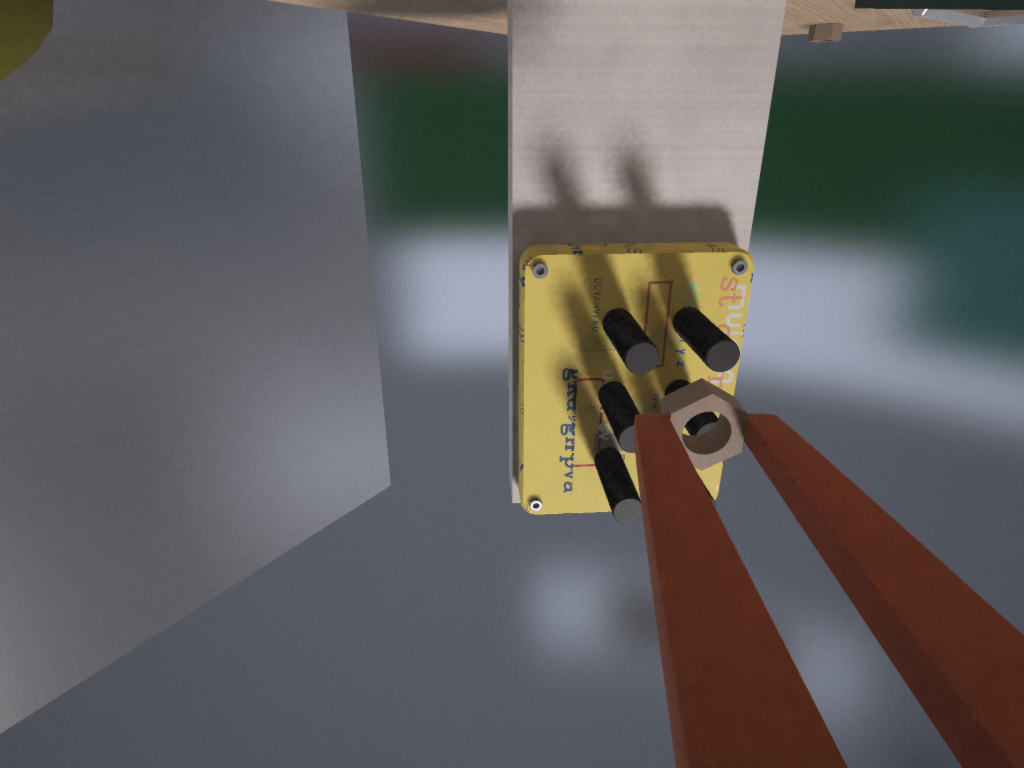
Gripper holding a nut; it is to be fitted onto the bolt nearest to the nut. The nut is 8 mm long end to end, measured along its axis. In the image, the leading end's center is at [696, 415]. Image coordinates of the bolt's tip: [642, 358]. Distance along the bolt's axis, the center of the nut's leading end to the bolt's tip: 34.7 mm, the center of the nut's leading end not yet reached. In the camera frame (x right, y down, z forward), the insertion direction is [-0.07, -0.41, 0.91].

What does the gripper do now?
Tilt the nut's rear end 4 deg right, pivoting on its leading end. Shift the nut 3.4 mm left. Then guide it straight on.
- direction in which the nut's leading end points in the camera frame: [0.00, -0.41, 0.91]
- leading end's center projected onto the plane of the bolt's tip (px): [654, 358]
